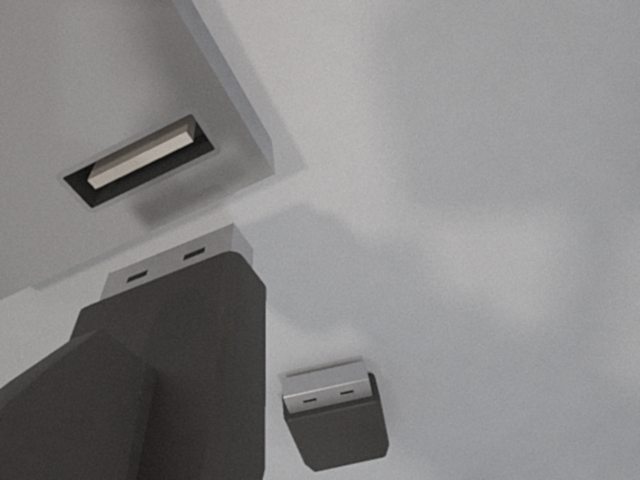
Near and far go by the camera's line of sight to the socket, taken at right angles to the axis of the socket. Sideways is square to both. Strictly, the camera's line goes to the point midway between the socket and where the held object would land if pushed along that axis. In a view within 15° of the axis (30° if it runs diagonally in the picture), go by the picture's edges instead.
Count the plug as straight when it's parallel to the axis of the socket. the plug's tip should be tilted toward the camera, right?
no
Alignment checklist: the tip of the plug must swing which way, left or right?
left
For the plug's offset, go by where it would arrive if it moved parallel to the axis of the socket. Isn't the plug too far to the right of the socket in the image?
Yes
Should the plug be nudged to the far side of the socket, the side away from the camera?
No
